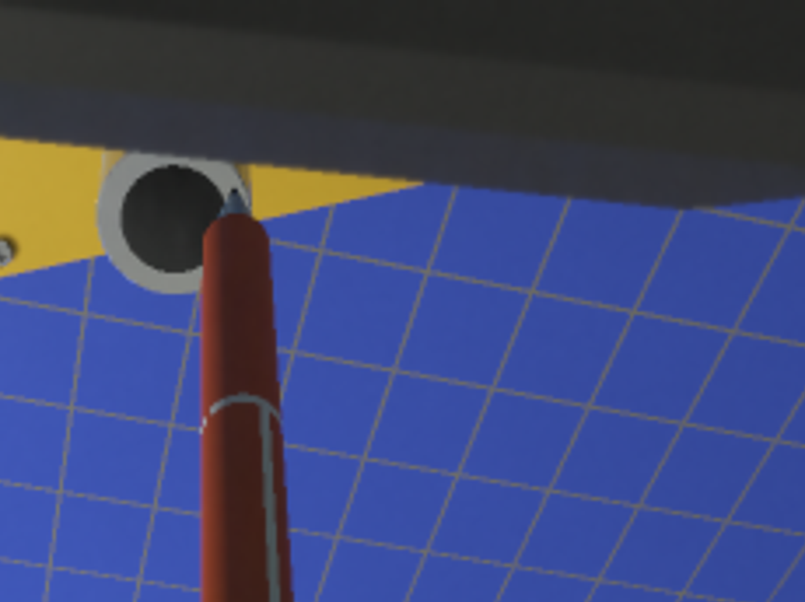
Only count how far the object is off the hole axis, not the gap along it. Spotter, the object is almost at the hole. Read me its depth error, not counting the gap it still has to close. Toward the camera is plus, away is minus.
+6.8 mm

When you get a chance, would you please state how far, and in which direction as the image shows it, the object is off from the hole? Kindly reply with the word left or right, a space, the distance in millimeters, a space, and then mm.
right 9.3 mm
